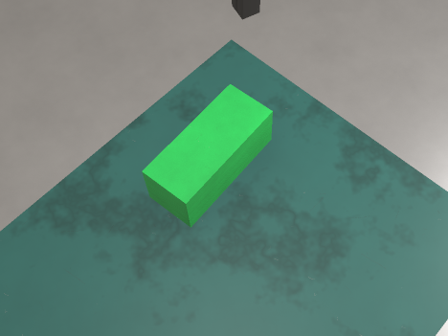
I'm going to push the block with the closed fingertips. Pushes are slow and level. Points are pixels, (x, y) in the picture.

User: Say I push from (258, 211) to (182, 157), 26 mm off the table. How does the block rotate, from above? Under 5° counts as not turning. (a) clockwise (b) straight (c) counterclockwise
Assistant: a
